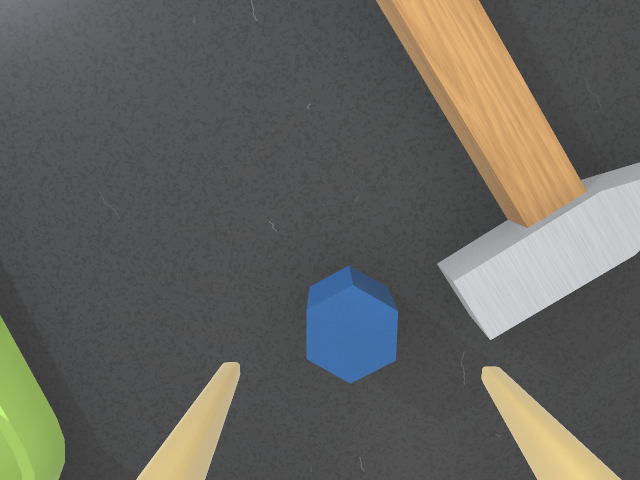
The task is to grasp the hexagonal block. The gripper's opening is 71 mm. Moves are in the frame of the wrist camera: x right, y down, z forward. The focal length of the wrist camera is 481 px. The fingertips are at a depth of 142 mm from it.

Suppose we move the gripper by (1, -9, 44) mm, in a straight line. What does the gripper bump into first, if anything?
Nothing

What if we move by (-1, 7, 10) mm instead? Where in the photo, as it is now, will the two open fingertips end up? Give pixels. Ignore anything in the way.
(242, 383) and (468, 387)

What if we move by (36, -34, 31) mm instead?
(355, 253) and (554, 255)
